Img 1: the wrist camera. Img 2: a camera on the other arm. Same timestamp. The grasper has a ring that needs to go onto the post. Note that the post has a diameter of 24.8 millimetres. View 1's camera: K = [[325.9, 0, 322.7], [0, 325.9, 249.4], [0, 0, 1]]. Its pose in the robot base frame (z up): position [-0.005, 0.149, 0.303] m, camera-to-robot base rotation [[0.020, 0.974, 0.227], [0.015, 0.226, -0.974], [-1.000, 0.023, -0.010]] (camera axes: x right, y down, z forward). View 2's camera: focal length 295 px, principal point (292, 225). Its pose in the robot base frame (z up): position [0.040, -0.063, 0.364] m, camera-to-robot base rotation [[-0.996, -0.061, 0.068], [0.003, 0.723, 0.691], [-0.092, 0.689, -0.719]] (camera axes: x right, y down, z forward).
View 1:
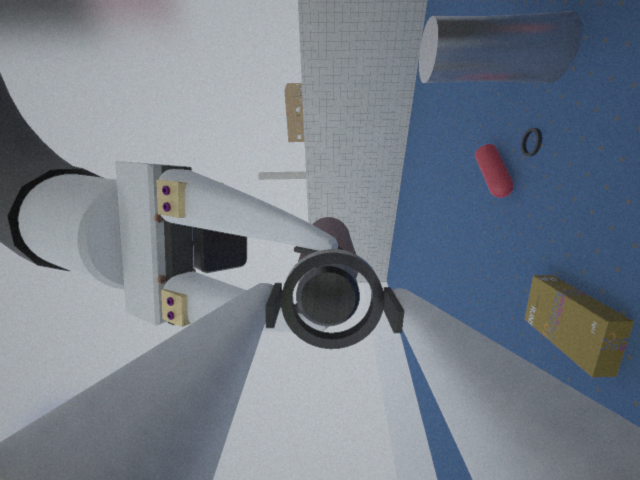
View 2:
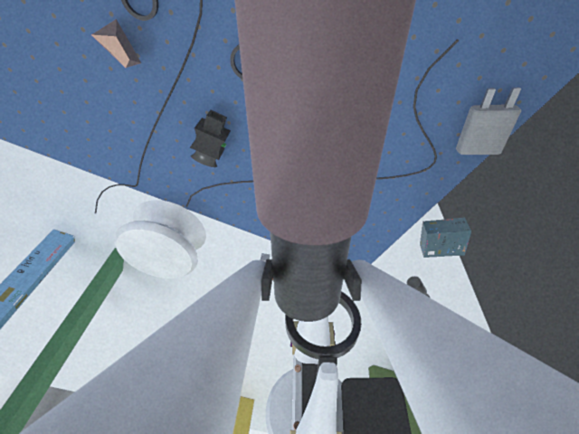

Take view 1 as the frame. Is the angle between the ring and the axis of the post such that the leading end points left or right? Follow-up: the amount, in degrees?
1.4° left

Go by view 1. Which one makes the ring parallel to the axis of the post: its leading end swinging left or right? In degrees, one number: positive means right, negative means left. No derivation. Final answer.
1.4

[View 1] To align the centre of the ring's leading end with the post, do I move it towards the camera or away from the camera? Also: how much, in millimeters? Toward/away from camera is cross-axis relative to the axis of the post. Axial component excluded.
7.3 mm away

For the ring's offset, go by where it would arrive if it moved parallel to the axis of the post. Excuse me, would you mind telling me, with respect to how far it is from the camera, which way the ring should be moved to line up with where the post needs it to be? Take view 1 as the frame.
Farther from the camera

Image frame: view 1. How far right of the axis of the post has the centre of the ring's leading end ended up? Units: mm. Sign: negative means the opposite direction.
1.5

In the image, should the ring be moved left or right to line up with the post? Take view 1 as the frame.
Left

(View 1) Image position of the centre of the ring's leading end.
(332, 296)

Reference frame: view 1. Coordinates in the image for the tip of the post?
(327, 298)

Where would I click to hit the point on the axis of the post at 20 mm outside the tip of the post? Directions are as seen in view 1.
(327, 322)

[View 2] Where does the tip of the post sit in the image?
(306, 295)

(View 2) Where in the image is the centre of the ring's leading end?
(323, 316)

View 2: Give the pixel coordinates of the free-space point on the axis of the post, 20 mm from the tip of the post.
(305, 322)

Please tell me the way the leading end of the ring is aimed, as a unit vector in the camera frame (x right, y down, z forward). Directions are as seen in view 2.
[0.01, -0.73, -0.69]

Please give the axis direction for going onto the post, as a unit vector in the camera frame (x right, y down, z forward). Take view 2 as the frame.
[0.00, -0.74, -0.67]

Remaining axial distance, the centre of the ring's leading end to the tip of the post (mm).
16.7 mm

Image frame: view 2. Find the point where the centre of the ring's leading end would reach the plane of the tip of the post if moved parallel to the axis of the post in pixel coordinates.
(326, 293)

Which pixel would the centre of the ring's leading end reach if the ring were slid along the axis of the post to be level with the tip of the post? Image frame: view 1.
(331, 280)

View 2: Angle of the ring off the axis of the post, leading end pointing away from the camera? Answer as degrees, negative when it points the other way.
-1.4
